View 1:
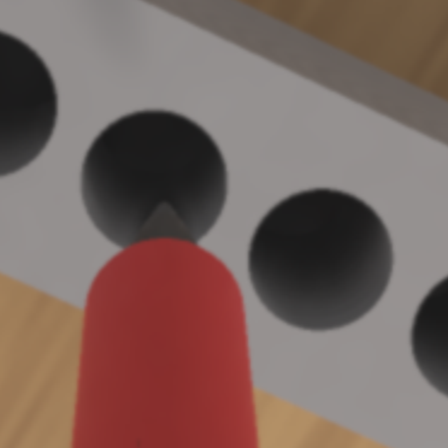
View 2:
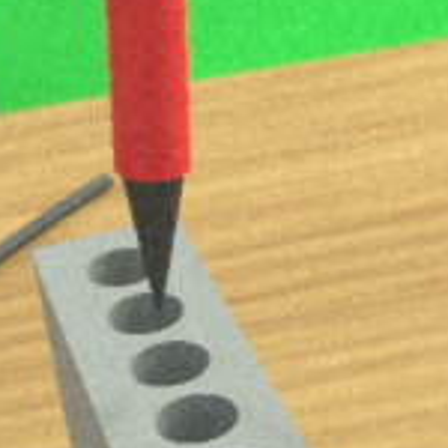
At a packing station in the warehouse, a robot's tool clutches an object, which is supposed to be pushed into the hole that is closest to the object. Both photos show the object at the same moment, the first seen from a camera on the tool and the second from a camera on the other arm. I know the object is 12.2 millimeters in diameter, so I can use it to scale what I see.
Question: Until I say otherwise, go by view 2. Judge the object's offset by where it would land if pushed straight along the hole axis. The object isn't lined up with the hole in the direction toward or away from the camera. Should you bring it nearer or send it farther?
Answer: Nearer

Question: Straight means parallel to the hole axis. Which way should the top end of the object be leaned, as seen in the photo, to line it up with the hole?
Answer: Left

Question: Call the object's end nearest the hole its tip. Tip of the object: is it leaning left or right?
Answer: Left.

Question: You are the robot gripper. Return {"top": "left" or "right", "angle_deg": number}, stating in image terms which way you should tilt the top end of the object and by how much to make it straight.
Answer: {"top": "left", "angle_deg": 6}

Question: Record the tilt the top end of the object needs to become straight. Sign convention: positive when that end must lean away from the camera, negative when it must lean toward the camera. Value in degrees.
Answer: -4°

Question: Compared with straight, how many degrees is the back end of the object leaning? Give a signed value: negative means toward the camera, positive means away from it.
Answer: +4°
